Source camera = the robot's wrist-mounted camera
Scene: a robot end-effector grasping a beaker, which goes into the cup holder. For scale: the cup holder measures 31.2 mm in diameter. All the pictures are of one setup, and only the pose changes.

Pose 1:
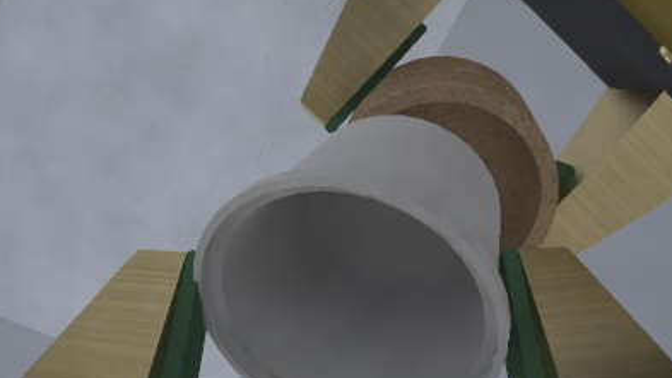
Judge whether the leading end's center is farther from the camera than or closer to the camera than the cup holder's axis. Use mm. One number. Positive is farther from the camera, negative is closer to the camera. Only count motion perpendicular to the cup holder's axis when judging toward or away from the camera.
-3
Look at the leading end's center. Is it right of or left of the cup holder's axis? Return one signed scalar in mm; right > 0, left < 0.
-6
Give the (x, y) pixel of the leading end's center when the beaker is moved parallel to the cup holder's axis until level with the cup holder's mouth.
(402, 180)
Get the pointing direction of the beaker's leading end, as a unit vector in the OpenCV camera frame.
[0.31, -0.23, 0.92]

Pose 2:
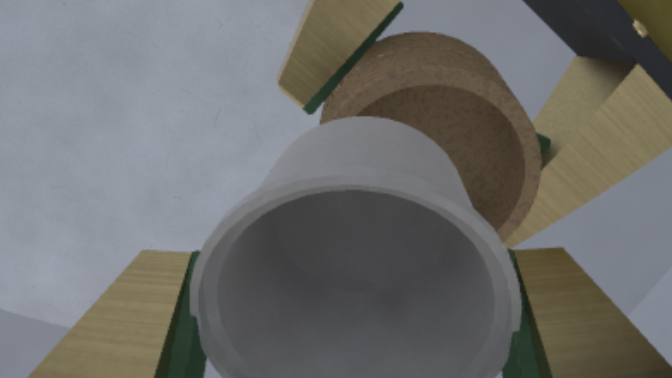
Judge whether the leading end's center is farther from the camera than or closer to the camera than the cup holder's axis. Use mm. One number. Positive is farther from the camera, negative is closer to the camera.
-2
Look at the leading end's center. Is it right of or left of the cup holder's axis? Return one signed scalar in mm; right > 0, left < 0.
-10
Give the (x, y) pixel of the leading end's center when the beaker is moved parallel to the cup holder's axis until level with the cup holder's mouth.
(364, 173)
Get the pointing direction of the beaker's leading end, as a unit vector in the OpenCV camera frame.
[0.08, -0.21, 0.97]

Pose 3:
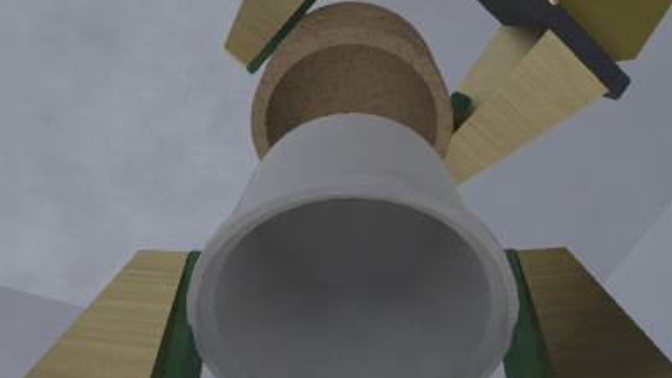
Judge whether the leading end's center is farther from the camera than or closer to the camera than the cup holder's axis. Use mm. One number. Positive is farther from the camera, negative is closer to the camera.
0
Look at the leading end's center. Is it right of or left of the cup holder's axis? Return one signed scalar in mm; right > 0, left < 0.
0
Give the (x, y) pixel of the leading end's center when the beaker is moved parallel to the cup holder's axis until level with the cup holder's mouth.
(351, 127)
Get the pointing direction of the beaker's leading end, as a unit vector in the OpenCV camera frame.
[0.01, -0.26, 0.97]

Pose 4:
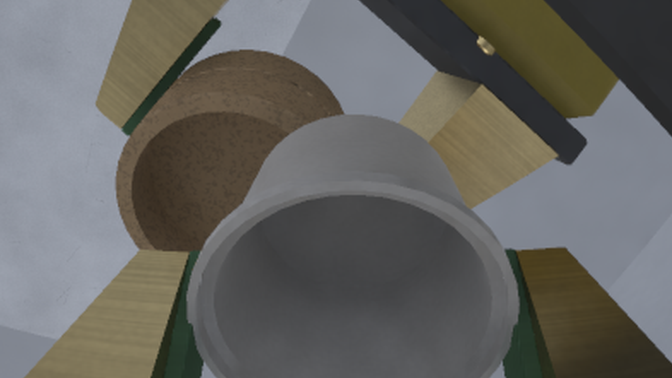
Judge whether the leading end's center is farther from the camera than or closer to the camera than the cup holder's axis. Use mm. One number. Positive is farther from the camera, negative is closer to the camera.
-7
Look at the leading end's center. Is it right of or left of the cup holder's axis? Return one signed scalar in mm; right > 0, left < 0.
18
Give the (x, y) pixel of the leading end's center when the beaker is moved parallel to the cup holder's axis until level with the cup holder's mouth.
(353, 187)
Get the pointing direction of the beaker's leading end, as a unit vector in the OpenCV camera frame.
[0.02, -0.24, 0.97]

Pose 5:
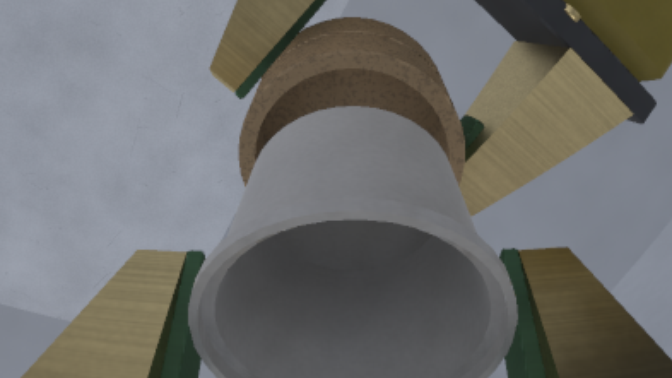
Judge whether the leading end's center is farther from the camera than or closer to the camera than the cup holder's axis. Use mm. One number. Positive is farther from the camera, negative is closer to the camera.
-2
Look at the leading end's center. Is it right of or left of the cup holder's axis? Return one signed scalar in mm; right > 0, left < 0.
0
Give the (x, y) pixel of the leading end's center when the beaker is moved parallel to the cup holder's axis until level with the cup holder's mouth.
(352, 149)
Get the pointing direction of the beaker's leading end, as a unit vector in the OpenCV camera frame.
[0.01, -0.38, 0.93]

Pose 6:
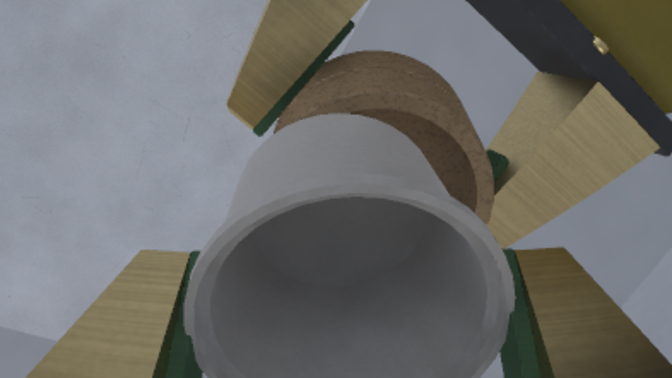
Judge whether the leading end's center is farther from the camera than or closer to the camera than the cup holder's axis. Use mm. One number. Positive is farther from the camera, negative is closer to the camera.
-4
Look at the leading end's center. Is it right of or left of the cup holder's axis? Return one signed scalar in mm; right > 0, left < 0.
-6
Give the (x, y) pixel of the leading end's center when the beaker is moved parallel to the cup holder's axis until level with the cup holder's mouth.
(338, 178)
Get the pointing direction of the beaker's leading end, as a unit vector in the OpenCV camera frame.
[-0.07, -0.26, 0.96]

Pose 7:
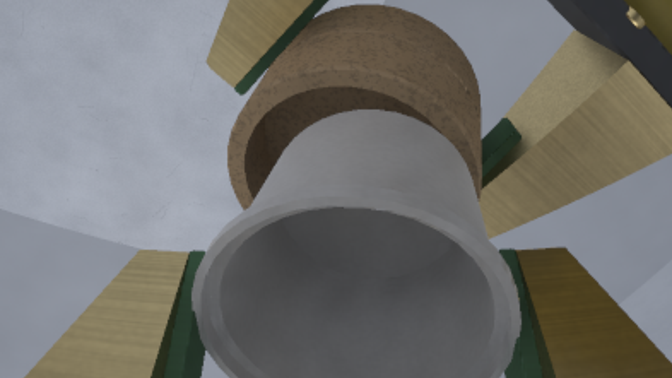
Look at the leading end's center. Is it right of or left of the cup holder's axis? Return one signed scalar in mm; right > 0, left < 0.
4
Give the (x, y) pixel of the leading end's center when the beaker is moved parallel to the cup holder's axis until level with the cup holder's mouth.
(374, 190)
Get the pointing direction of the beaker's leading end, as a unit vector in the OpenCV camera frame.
[0.12, -0.32, 0.94]

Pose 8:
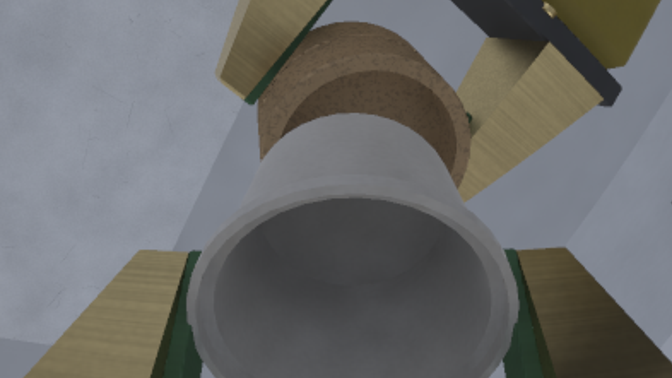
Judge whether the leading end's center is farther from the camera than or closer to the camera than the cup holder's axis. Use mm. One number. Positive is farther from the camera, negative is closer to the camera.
-4
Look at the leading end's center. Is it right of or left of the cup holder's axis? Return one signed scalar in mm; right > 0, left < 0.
-5
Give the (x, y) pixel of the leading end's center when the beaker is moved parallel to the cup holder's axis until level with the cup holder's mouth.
(332, 146)
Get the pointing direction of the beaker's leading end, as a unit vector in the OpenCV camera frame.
[0.01, -0.26, 0.97]
